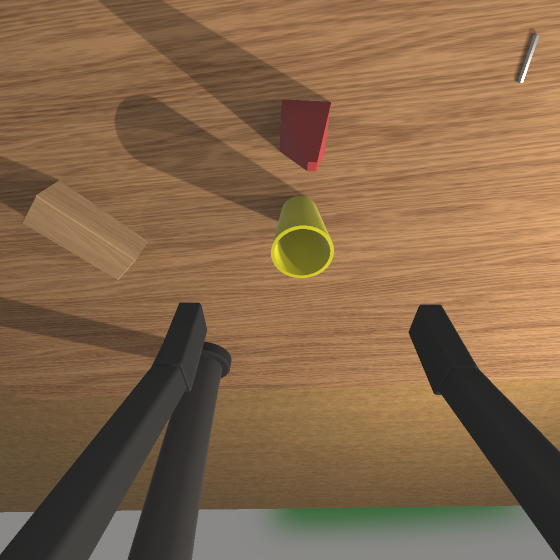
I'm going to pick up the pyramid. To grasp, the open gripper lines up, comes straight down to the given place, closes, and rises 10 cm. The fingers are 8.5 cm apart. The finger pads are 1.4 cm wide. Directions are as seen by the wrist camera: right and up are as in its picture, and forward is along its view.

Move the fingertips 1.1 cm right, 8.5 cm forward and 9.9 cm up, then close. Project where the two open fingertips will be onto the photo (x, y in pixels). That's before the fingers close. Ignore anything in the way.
[251, 159] and [374, 159]

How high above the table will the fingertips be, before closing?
11.1 cm

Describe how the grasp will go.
It's held firmly, and lifts cleanly.

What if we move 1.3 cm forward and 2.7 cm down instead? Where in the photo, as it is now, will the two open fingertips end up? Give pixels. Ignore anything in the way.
[211, 373] and [400, 375]

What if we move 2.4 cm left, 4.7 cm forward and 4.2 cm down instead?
[182, 380] and [332, 381]
